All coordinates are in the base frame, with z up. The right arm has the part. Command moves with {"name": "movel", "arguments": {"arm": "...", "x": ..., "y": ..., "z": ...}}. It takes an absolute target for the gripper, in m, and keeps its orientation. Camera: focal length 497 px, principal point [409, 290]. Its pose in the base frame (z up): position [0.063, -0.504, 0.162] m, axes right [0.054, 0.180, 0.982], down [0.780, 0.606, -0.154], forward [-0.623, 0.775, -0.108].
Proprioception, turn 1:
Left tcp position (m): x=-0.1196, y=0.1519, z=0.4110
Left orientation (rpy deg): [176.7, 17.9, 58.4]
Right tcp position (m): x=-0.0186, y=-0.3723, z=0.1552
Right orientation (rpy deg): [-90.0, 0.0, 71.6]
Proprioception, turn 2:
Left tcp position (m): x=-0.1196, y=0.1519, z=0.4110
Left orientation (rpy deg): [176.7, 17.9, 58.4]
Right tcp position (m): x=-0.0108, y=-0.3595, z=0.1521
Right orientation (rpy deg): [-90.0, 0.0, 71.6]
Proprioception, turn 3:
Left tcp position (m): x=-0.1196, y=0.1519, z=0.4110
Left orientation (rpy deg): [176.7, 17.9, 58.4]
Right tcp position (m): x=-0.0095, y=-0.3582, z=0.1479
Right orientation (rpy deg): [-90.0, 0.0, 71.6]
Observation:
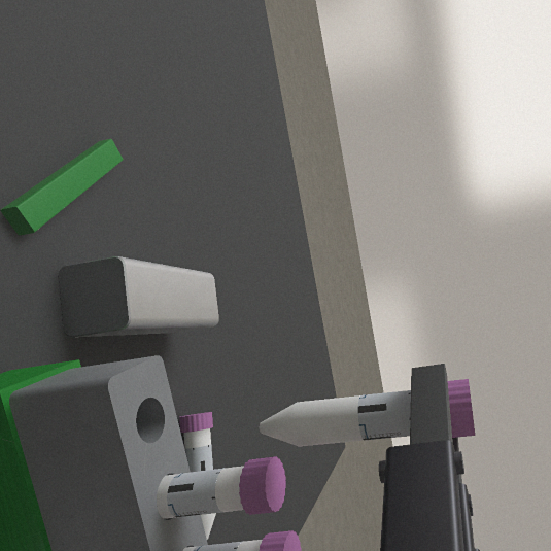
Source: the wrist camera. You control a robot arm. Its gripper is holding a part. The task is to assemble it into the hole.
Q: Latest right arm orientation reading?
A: [-90.0, 0.0, 71.6]
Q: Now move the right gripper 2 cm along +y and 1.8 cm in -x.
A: {"name": "movel", "arguments": {"arm": "right", "x": -0.0275, "y": -0.3382, "z": 0.1479}}
